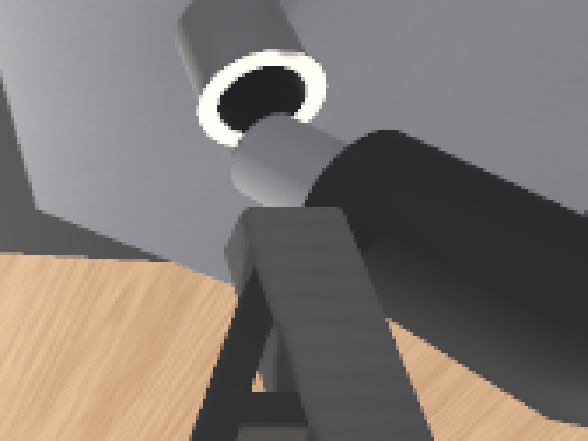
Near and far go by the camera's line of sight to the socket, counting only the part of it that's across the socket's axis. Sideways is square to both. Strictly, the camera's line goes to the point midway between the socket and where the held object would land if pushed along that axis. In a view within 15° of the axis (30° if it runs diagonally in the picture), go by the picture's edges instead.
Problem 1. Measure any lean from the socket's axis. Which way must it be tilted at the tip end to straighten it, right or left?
right

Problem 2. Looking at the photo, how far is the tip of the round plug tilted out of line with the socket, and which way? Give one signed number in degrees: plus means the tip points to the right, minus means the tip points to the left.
-29°

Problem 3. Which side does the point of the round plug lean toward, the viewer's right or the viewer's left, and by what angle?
The viewer's left, 29°

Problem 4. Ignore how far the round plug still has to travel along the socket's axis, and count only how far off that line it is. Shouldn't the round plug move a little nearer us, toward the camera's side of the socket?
No

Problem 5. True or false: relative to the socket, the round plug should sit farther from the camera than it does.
True

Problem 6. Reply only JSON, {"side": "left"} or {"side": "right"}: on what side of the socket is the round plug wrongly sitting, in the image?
{"side": "left"}

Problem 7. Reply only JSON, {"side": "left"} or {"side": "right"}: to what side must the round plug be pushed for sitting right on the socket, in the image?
{"side": "right"}
